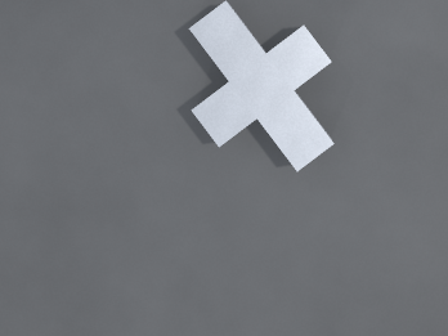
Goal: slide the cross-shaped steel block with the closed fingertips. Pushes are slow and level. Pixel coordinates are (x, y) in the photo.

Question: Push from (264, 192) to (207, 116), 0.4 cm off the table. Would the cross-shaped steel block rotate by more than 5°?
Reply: Yes

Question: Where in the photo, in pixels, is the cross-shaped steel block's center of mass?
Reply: (262, 84)
